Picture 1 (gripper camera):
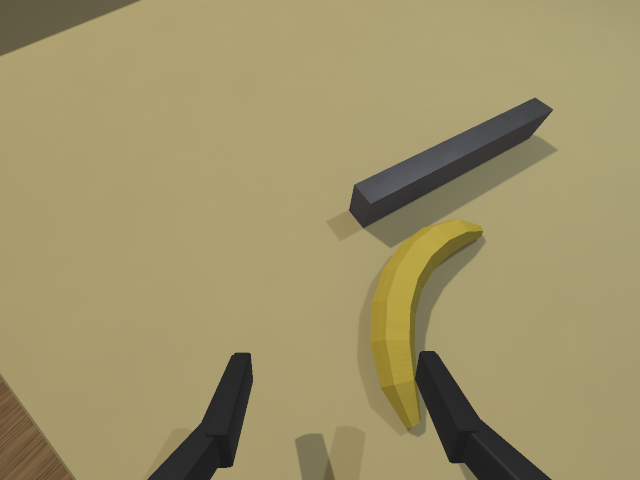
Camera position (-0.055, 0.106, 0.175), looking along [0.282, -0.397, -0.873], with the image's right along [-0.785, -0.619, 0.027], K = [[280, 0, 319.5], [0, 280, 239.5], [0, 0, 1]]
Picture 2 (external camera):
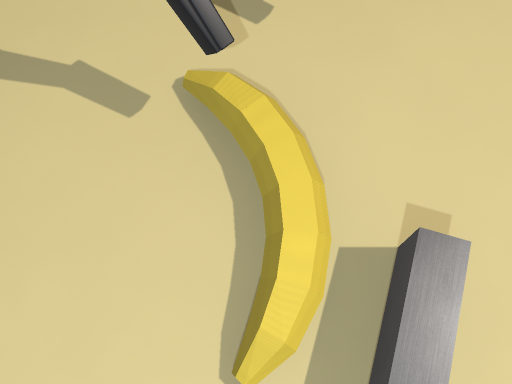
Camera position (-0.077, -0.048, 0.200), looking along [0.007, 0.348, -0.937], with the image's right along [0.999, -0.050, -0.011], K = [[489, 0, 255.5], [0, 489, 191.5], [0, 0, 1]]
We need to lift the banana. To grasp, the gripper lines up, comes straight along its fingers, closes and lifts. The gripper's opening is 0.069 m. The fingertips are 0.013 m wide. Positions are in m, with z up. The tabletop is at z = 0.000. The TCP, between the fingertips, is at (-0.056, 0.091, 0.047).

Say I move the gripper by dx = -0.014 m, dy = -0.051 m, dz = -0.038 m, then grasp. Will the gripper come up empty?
No

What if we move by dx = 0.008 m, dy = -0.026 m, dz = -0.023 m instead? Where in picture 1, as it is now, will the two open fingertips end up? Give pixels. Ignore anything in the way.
(285, 318) and (413, 317)

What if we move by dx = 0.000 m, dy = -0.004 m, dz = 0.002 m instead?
(257, 358) and (423, 356)

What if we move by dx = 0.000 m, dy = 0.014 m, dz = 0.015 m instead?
(215, 396) and (412, 394)
